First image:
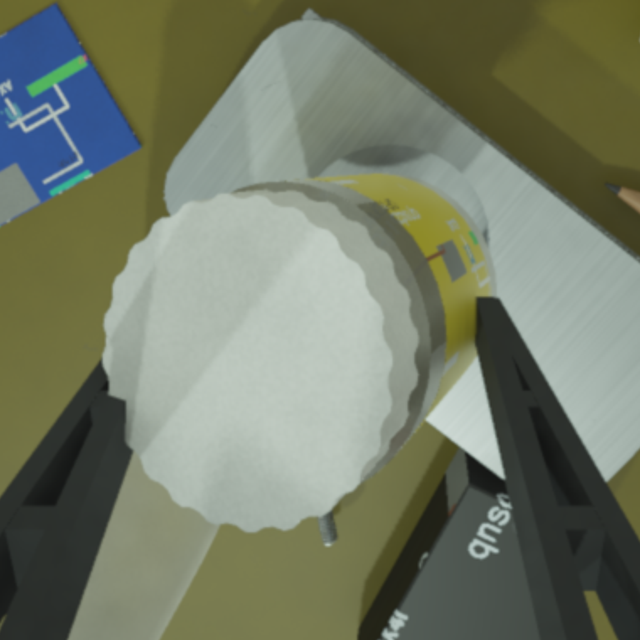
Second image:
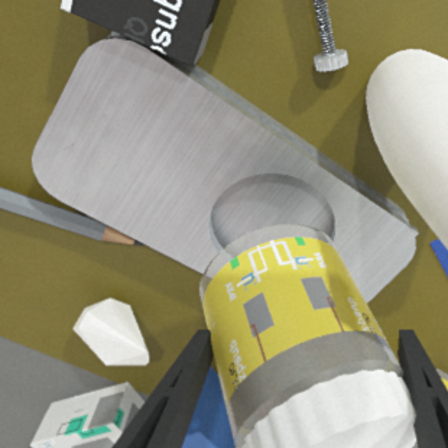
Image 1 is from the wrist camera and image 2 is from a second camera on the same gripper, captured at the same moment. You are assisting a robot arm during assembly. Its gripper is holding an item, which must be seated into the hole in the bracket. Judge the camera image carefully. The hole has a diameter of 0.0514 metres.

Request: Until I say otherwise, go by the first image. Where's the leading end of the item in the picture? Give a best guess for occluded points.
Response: x=389, y=282

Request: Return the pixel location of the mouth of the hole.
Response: x=391, y=240

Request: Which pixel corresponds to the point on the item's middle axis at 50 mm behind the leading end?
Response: x=290, y=332

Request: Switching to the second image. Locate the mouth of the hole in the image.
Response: x=272, y=229

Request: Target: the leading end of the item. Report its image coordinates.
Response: x=270, y=272

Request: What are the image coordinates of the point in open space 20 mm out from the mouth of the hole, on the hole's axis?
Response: x=271, y=259

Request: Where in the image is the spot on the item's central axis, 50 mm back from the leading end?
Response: x=319, y=402

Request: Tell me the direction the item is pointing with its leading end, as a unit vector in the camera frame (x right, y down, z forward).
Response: [-0.36, -0.65, 0.67]

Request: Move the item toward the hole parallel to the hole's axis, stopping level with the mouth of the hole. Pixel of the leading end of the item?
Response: x=272, y=229

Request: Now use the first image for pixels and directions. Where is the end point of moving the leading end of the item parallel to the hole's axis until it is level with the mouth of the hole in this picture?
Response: x=391, y=241

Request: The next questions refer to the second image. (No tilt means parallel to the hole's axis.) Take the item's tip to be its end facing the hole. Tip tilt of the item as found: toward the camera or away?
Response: As found, the tip is tilted 10° toward the camera.

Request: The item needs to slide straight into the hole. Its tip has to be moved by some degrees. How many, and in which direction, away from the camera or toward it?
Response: 10 degrees, away from the camera.

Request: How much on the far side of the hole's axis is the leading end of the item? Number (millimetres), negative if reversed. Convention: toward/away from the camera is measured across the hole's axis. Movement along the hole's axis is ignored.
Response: -0.3

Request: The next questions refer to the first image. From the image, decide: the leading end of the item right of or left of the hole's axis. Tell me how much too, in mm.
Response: right, 0.1 mm
